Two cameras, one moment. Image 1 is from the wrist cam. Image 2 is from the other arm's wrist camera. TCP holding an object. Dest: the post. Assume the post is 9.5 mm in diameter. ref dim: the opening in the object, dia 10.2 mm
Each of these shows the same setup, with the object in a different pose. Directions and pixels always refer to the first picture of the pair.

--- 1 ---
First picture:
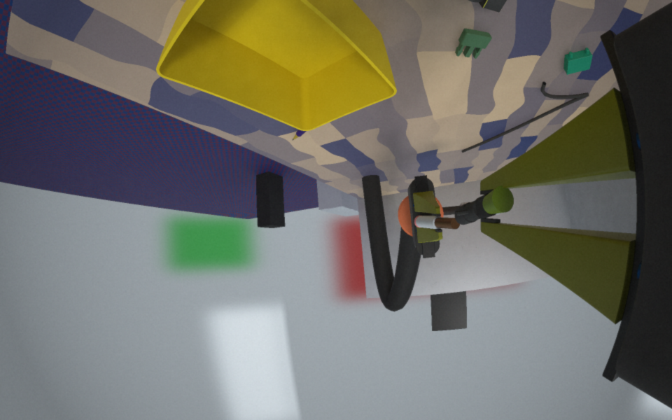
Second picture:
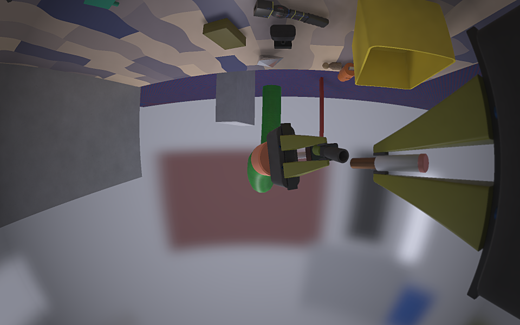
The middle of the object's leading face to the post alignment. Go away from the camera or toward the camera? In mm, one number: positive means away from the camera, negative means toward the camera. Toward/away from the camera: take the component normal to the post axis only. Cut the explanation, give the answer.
4.3
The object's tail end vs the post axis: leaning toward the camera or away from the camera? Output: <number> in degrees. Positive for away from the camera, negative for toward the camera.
-14

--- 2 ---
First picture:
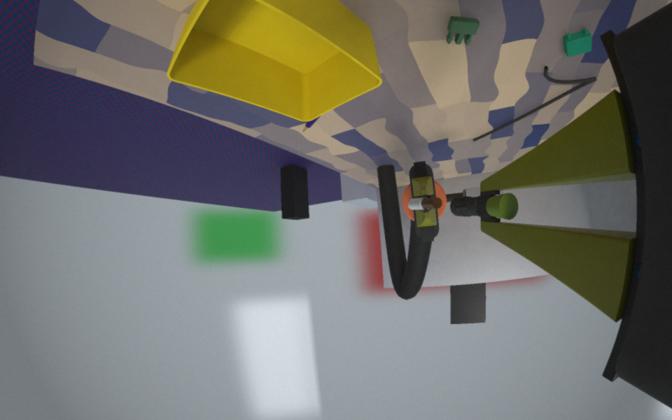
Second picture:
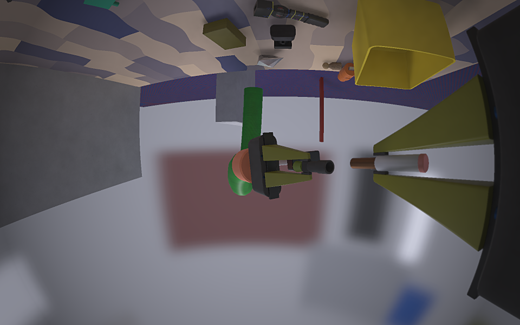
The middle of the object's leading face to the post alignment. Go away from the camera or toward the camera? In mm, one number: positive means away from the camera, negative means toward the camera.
-5.2
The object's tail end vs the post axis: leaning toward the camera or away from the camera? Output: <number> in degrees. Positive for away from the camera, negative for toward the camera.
0

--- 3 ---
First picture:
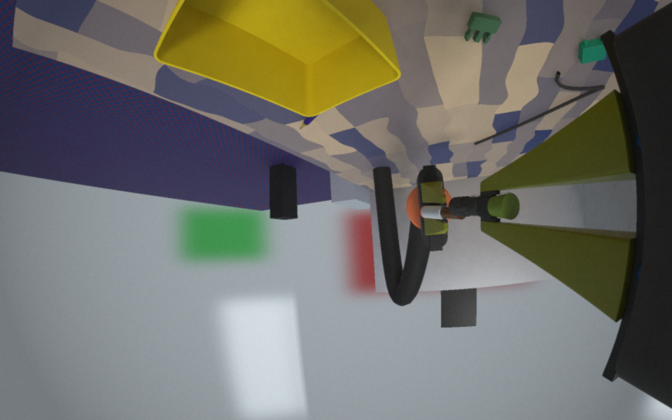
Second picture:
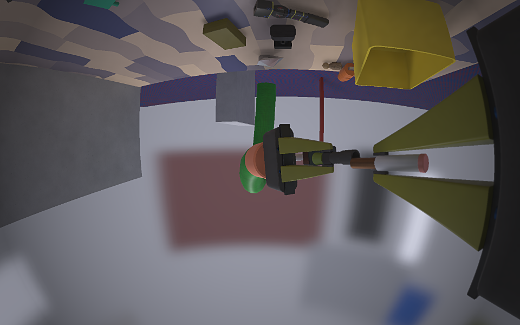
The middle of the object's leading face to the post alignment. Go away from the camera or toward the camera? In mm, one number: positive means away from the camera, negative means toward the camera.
6.1
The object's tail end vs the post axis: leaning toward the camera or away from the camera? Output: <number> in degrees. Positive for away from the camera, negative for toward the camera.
0

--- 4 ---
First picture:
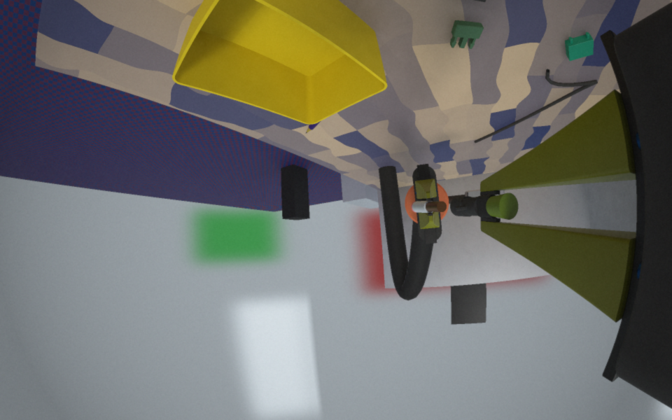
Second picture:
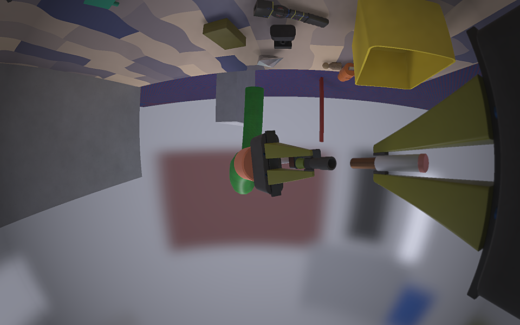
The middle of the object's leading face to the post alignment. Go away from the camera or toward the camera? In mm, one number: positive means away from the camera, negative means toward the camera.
0.0
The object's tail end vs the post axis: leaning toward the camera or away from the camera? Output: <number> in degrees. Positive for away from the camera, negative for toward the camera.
0
